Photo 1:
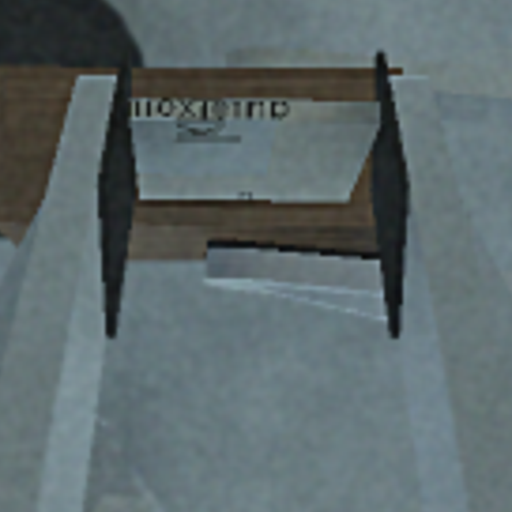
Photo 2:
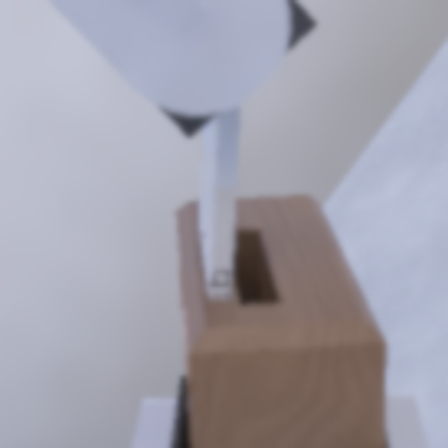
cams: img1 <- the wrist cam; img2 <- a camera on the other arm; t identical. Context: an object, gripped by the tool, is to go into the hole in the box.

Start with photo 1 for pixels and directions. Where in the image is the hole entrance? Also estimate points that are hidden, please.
(230, 158)
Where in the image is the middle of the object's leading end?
(243, 191)
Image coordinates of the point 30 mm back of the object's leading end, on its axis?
(255, 116)
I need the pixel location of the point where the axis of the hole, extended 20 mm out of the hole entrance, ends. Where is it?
(230, 124)
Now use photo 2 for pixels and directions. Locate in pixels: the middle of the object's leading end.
(213, 259)
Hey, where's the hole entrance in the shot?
(250, 262)
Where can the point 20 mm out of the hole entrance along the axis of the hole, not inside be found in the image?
(244, 81)
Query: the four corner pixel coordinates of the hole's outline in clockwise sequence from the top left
(224, 229), (259, 227), (281, 302), (240, 304)
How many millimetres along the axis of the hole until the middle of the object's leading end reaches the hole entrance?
1.2 mm
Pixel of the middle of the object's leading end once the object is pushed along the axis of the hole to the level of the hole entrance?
(213, 269)
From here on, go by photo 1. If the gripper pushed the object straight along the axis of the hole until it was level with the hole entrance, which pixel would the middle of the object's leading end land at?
(243, 193)
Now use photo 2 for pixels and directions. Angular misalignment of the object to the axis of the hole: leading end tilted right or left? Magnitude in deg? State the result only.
Left, 5°
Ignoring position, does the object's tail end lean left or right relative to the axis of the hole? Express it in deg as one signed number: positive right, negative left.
5
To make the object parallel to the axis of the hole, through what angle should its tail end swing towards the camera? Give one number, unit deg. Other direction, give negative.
-1
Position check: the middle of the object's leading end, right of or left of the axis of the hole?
Left
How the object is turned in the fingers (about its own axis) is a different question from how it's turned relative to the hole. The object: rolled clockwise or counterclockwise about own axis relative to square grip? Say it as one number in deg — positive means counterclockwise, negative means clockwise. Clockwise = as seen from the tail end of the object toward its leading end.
0
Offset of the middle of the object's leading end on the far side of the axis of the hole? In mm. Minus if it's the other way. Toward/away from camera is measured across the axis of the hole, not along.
-1.8
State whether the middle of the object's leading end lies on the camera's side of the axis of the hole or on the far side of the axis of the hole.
Camera's side
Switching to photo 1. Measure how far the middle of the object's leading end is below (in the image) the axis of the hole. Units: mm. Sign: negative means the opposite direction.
4.1
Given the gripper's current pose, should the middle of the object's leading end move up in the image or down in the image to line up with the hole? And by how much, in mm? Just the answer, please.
Up, 4.1 mm
